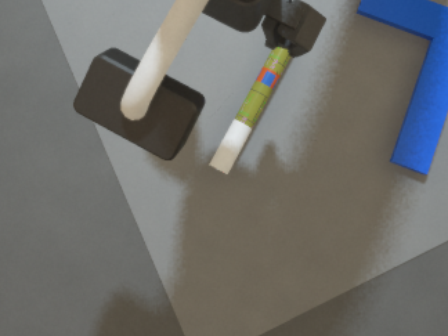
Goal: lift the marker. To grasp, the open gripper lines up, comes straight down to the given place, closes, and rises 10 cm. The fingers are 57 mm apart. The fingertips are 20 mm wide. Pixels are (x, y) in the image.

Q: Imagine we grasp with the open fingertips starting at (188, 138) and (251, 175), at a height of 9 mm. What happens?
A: It's held firmly, and lifts cleanly.
